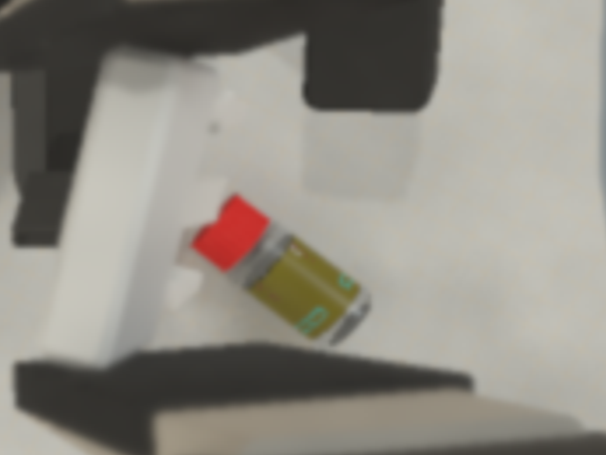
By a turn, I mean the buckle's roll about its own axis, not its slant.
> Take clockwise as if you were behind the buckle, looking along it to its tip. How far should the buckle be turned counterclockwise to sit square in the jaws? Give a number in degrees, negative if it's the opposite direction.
+18

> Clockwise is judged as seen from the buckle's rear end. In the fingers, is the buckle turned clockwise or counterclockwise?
Clockwise
